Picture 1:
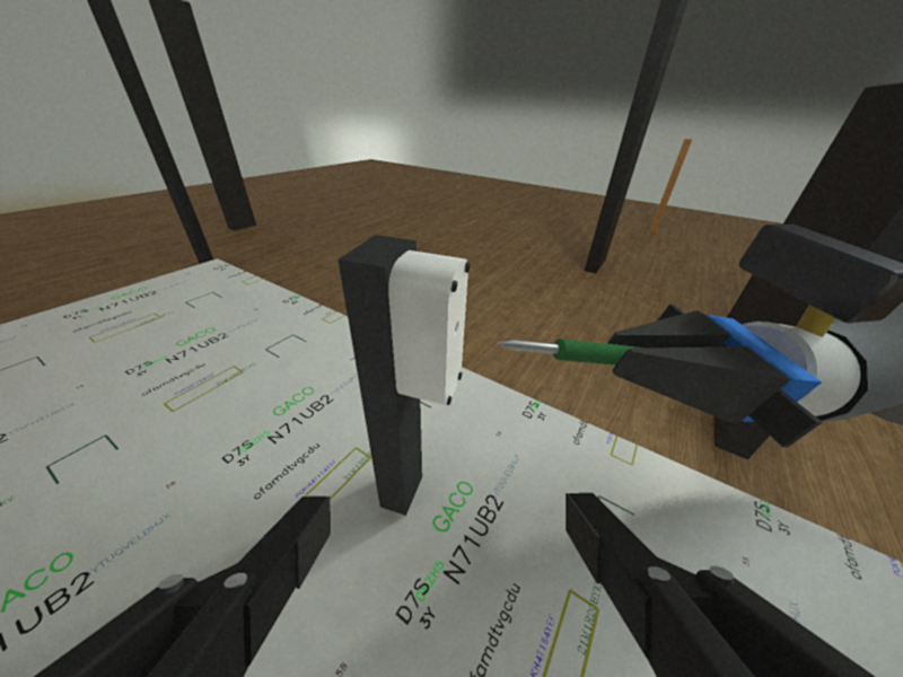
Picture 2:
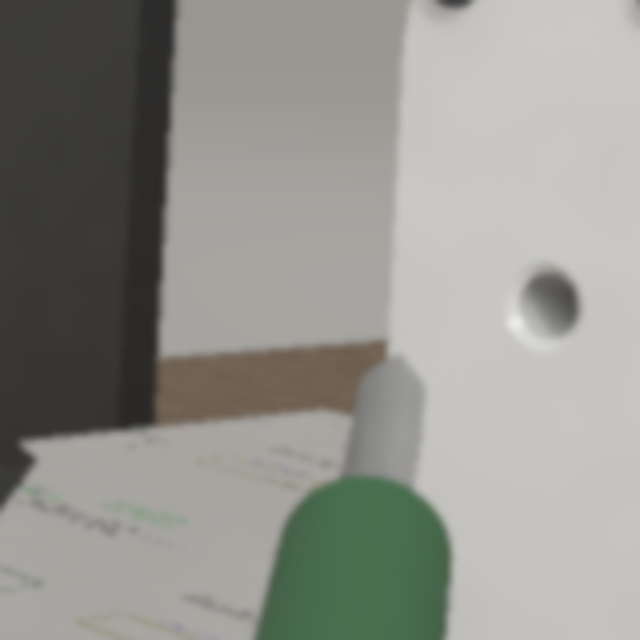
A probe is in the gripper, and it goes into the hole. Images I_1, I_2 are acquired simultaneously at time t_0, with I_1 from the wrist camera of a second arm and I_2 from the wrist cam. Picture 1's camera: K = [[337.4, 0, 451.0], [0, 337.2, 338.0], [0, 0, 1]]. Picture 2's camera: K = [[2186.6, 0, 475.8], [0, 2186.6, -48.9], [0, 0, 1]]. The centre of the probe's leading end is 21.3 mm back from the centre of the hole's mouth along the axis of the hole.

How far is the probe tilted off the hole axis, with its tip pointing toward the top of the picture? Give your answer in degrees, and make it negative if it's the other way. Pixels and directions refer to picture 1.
-5

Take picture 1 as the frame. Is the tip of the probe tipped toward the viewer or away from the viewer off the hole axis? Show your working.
If it were straight, the probe would be seen about 85° from end-on
It's seen about 116° from end-on
Its back end leans 116 - 85 = 31° away from the viewer, so its tip points toward the viewer
Answer: Toward

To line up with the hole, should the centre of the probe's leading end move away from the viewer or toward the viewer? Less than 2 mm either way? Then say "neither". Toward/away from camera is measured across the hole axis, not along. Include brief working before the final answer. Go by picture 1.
Picture 1: tip at (497, 343), hole at (456, 328)
Picture 2: tip at (398, 358), hole at (543, 306)
Let g be the gap along the axis, d the offset away from picture 1's camera, and s the offset downward in picture 1
s ≈ 3.0 mm
In picture 1 it looks 20.9 mm out along the axis: 0.98 g + 0.21 d = 20.9
In picture 2 it looks 2.1 mm across the axis (down is positive): 0.76 d + 0.65 s = 2.1
Solving: g = 21.3 mm, d = 0.2 mm
Answer: neither
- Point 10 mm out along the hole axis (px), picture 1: (476, 332)
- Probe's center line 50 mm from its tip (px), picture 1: (582, 351)
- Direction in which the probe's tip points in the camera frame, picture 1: [-0.95, -0.09, -0.31]
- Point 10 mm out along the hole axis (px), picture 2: (487, 316)
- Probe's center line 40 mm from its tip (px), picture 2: (358, 594)
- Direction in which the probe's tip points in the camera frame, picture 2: [0.03, -0.18, 0.98]
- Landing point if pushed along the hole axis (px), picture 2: (527, 334)
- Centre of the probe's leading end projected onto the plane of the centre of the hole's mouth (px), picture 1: (455, 334)

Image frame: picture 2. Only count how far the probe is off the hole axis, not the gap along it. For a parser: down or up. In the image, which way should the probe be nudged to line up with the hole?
up

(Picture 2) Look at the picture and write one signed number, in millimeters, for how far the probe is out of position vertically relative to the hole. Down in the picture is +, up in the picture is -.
+2.1 mm
